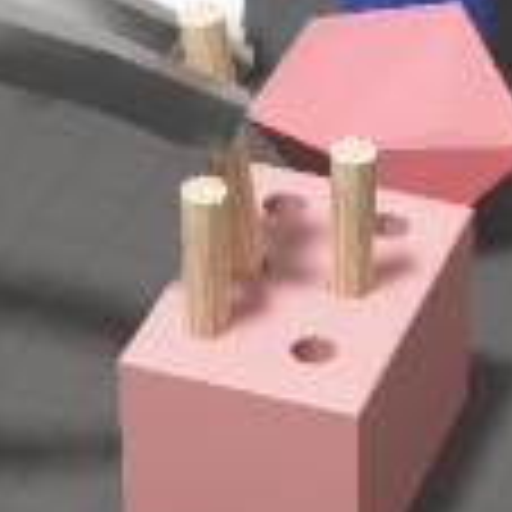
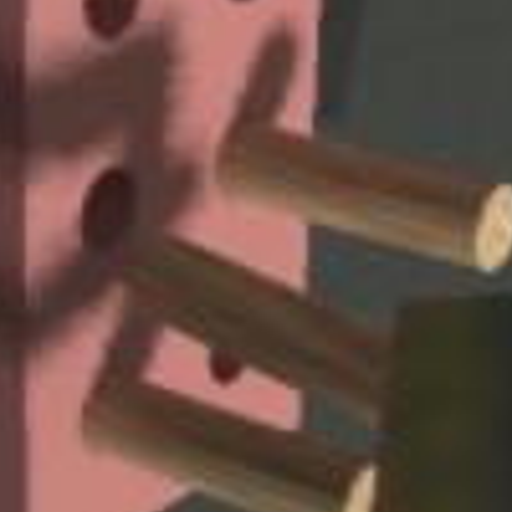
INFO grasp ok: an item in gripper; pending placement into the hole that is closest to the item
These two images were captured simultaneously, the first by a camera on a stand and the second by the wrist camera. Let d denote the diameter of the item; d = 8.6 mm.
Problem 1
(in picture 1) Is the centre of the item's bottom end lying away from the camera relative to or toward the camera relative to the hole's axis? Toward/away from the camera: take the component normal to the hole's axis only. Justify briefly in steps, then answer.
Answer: Picture 1: tip at (245, 270), hole at (247, 263)
Picture 2: tip at (138, 264), hole at (110, 211)
Let g be the gap along the axis, d the offset away from picture 1's camera, and s the offset to the right in picture 1
s ≈ -0.3 mm
In picture 1 it looks -1.5 mm out along the axis: 0.81 g + 0.59 d = -1.5
In picture 2 it looks 4.2 mm out along the axis: 0.8 g - 0.43 d + 0.41 s = 4.2
Solving: g = 2.3 mm, d = -5.7 mm
Final answer: toward
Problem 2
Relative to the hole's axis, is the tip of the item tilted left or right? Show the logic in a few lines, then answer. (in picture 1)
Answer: Tip at (245, 270)
50 mm back along its center line: (208, 57)
If it were straight, that would be at (243, 51)
The difference has a component of 34.4 px left
At about 5.41 px/mm, that's 34.4 / 5.41 = 6.4 mm
Its back end leans asin(6.4 / 50) = 7° that way, so its tip points right
Final answer: right
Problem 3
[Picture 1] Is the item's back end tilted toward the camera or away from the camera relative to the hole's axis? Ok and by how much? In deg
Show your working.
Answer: Tip at (245, 270)
50 mm back along its center line: (208, 57)
If it were straight, that would be at (243, 51)
The difference has a component of 3.3 px toward the camera
At about 2.88 px/mm, that's 3.3 / 2.88 = 1.1 mm
Its back end leans asin(1.1 / 50) = 1° that way, so its tip points away from the camera
Final answer: toward, 1°
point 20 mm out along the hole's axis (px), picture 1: (246, 178)
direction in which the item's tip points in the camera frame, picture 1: [0.13, 0.80, 0.58]
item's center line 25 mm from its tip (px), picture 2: (332, 356)
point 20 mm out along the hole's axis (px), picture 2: (277, 261)
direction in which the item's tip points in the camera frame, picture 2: [-0.82, -0.26, 0.50]
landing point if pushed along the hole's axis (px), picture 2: (120, 258)
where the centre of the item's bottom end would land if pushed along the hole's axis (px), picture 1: (245, 280)
